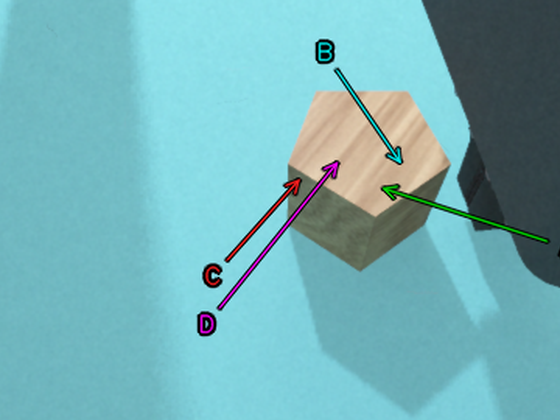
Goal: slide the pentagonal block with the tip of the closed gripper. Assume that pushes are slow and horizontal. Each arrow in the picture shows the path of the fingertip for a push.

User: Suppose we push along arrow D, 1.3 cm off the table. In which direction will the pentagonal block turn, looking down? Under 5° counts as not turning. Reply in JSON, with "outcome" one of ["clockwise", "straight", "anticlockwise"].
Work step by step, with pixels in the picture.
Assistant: The push goes from (219, 307) to (336, 163).
In the picture, it goes mostly up.
The center of mass is at (360, 176). Projected to the push's height, it's at (358, 183).
The push's line passes left of the center of mass.
Pushing up, left of the center of mass, turns it clockwise.
Answer: {"outcome": "clockwise"}
